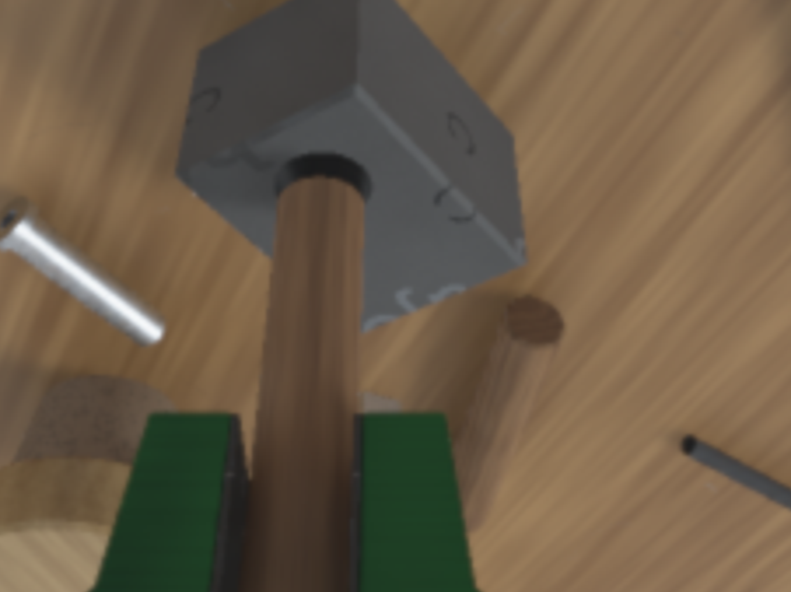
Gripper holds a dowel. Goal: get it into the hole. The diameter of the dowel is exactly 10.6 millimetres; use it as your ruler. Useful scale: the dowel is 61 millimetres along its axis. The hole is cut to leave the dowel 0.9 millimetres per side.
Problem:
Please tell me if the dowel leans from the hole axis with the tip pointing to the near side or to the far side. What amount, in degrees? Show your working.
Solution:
If it were straight, the dowel would be seen about 48° from end-on
It's seen about 48° from end-on
Its back end leans 48 - 48 = 0°
Answer: 0 deg
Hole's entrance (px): [323, 186]
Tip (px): [321, 203]
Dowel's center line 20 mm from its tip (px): [312, 342]
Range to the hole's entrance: 15.0 cm
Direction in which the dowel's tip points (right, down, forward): [0.00, -0.62, 0.78]
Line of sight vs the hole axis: 48 deg
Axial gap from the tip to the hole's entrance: 3.0 mm
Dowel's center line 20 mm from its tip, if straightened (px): [312, 341]
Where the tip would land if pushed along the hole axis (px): [322, 185]
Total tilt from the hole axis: 0 deg
